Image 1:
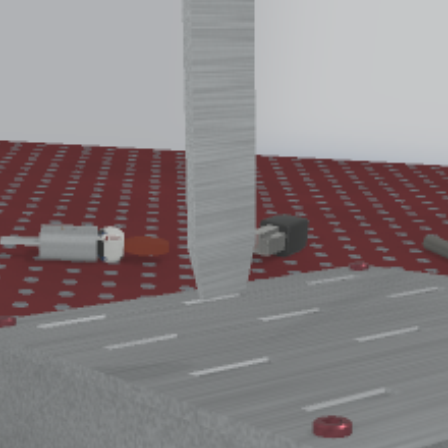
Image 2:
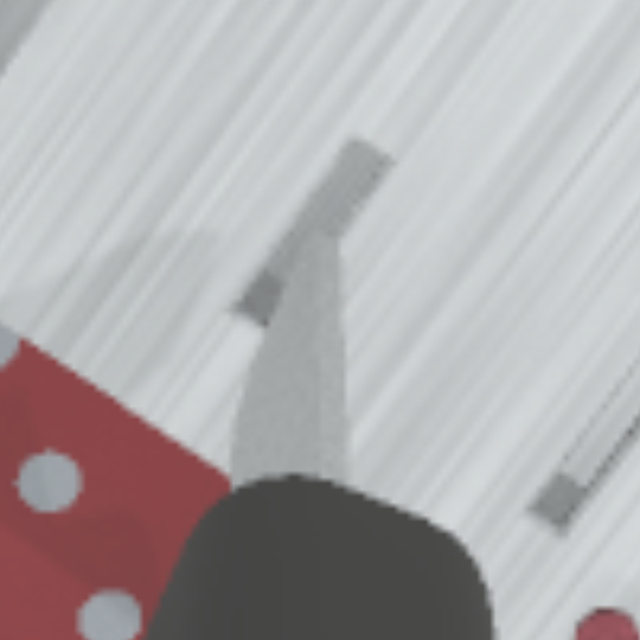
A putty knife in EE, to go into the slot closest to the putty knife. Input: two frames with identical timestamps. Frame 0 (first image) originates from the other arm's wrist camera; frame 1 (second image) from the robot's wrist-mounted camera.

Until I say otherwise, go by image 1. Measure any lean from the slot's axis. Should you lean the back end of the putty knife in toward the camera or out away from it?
away

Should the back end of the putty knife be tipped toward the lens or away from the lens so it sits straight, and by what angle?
Away from the lens, 3.0°

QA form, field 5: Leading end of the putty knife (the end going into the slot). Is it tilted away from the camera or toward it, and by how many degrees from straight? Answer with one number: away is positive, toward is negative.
3.0°

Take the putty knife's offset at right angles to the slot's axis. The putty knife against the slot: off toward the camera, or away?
toward the camera

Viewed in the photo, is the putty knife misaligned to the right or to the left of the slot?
Left
